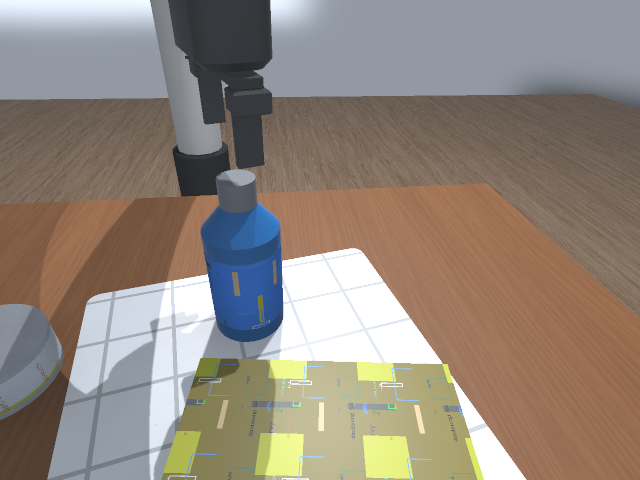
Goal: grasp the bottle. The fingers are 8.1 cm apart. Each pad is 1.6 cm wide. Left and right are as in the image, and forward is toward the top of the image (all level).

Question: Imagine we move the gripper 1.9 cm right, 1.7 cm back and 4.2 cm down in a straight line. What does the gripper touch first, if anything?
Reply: Nothing
